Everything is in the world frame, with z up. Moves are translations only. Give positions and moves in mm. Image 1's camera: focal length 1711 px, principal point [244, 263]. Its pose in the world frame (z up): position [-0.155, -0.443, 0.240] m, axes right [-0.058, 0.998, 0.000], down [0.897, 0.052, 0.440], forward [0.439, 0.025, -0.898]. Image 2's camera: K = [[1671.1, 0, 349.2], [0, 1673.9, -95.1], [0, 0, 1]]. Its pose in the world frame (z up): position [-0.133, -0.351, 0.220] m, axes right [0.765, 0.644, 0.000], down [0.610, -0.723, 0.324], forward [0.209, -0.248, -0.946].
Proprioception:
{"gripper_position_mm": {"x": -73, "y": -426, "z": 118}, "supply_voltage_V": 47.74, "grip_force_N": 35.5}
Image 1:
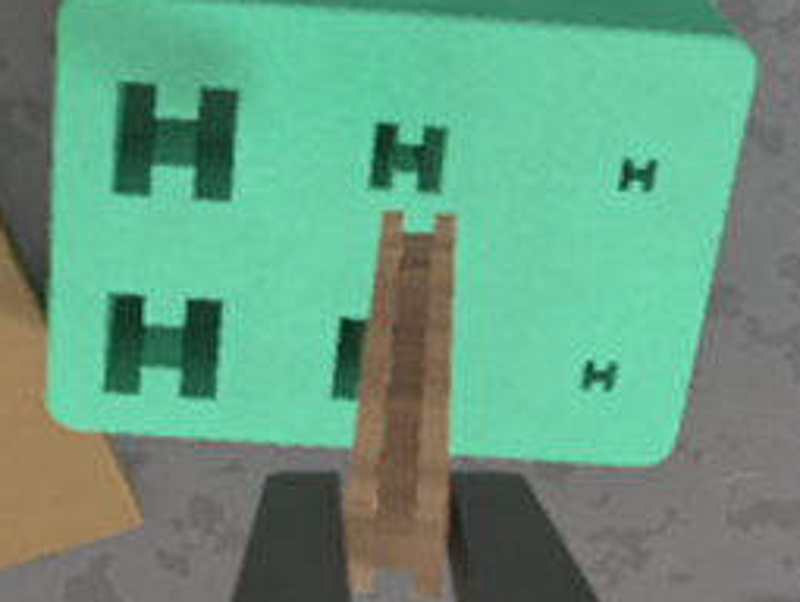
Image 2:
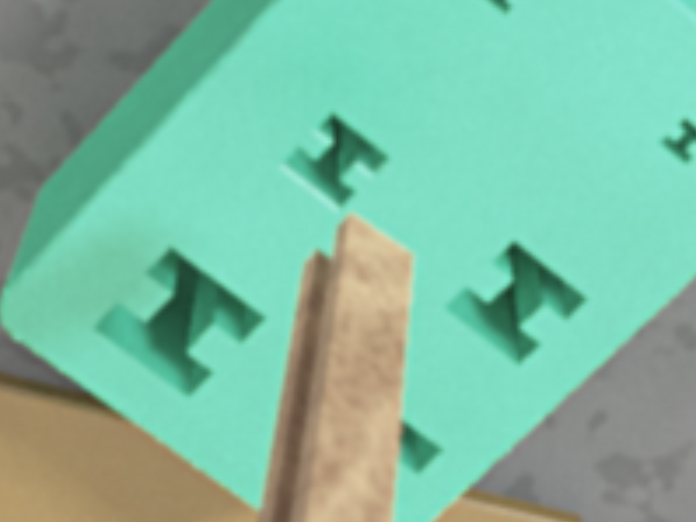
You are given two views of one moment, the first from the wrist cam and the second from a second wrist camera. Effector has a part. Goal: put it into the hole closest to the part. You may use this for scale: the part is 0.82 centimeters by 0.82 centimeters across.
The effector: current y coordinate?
-426 mm
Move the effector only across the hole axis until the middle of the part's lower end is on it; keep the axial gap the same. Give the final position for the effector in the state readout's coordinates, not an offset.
{"x": -76, "y": -426, "z": 118}
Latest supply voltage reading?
47.74 V
